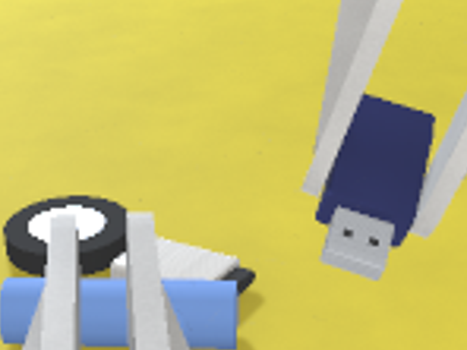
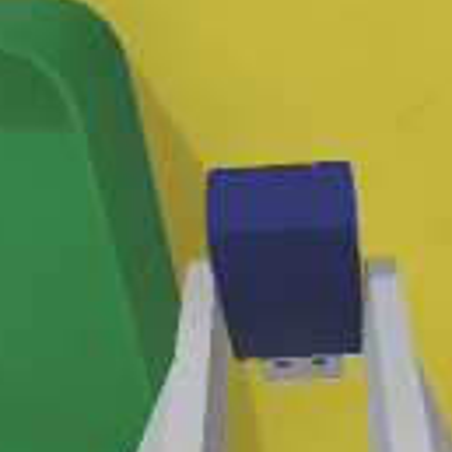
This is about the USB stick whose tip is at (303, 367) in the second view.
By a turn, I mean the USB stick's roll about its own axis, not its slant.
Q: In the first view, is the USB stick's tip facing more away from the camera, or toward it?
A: toward
